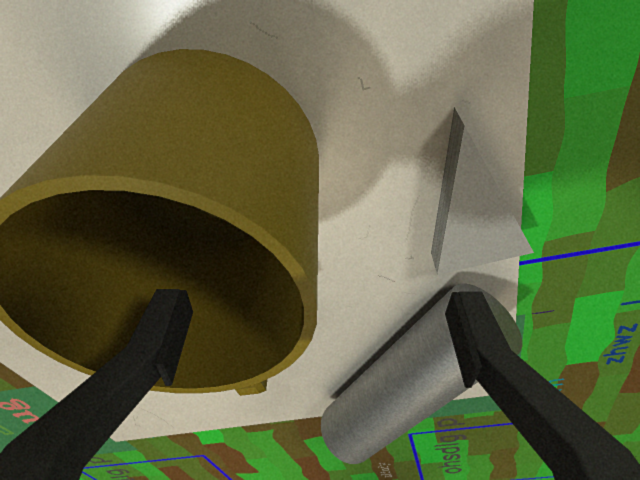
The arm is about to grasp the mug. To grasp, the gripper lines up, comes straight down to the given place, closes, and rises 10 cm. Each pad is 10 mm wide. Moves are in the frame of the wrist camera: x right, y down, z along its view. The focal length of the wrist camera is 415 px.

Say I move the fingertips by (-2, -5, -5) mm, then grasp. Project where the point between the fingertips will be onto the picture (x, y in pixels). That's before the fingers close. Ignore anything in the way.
(311, 287)

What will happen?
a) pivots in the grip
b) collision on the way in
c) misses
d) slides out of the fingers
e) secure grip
e

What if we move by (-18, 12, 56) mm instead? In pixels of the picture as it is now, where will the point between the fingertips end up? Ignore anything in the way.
(277, 309)

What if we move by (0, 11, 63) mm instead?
(319, 305)

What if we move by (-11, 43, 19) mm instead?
(289, 417)

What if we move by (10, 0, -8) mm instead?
(353, 305)

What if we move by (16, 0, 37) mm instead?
(360, 287)

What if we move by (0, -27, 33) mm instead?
(319, 218)
